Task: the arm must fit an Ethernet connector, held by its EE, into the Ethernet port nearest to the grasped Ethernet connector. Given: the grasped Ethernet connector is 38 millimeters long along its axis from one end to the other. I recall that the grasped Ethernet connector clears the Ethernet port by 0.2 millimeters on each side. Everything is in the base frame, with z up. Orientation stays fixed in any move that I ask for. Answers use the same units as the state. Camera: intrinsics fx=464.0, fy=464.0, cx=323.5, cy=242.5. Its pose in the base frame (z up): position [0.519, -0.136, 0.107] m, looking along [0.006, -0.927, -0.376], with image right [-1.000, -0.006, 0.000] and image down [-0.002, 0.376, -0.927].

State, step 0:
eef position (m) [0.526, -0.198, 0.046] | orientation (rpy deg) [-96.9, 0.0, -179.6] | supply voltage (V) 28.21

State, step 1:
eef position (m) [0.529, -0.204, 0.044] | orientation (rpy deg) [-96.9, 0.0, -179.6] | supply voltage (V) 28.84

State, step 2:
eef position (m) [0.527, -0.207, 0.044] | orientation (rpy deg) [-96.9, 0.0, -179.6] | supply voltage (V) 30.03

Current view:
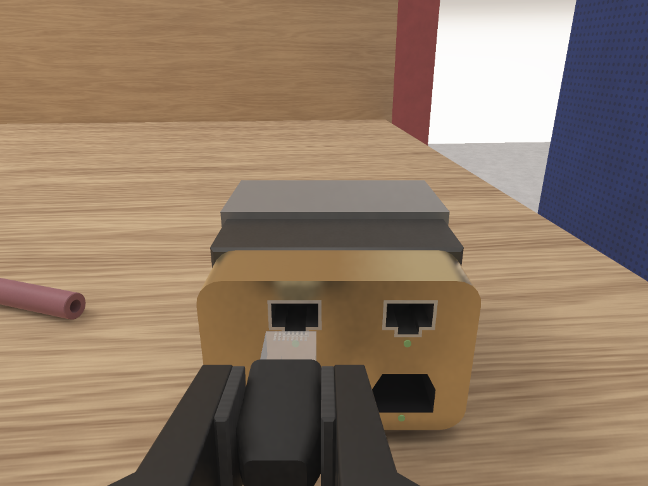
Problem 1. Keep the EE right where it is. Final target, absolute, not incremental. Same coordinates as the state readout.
[0.527, -0.207, 0.044]
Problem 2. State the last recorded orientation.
[-96.9, 0.0, -179.6]
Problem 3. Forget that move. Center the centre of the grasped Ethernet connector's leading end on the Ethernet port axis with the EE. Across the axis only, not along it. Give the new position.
[0.527, -0.207, 0.044]
